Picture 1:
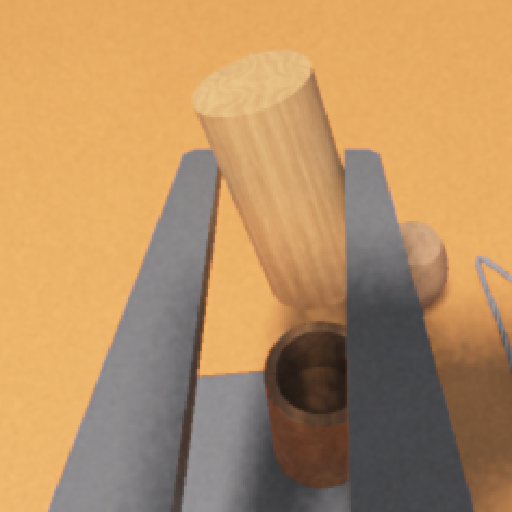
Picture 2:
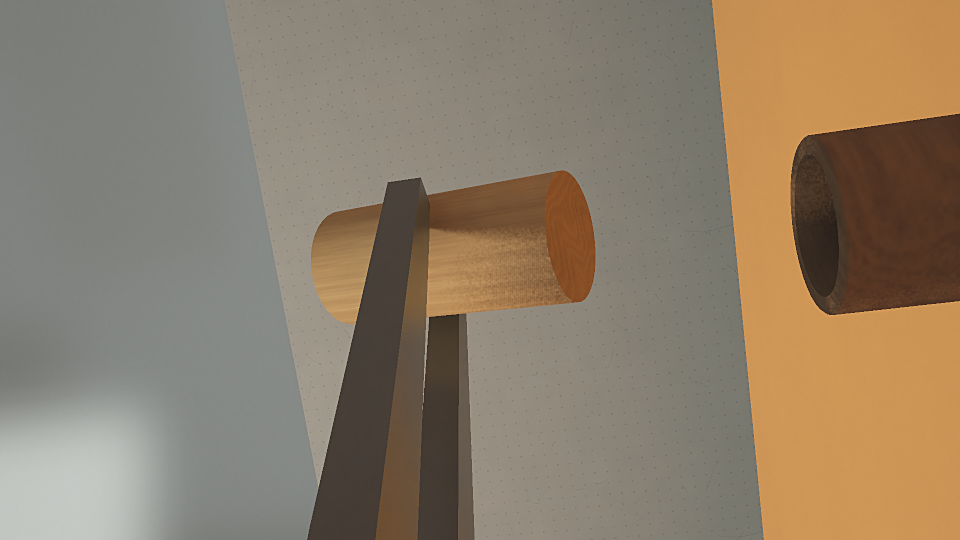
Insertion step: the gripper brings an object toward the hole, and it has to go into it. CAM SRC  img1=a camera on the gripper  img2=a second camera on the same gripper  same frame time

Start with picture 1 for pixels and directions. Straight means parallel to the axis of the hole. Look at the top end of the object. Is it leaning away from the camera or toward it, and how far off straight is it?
Away from the camera, 13.6 degrees

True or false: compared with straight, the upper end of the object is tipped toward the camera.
False

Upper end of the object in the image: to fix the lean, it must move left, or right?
right

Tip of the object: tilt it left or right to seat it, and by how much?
Left by 14.3°

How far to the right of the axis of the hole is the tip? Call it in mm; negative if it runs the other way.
0.3

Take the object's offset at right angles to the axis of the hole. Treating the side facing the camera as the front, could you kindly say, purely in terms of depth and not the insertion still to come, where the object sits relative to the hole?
Behind it

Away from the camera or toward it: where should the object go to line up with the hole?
Toward it

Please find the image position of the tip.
(320, 270)

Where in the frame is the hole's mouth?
(320, 370)

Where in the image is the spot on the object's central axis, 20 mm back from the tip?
(291, 191)

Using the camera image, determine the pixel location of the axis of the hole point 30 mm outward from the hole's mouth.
(319, 301)

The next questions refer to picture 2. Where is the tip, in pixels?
(571, 236)

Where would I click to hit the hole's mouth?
(814, 225)

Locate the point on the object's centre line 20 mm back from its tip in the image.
(459, 251)

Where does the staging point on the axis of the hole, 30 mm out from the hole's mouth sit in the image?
(606, 252)

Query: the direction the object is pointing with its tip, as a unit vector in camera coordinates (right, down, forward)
[0.88, -0.11, -0.47]

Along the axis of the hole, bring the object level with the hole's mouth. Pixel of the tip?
(807, 205)

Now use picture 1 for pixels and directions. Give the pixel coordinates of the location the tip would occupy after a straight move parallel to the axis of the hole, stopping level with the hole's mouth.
(321, 355)

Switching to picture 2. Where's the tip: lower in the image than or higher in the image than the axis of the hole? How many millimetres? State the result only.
3.1 mm higher

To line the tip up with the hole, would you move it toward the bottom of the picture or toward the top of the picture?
Down
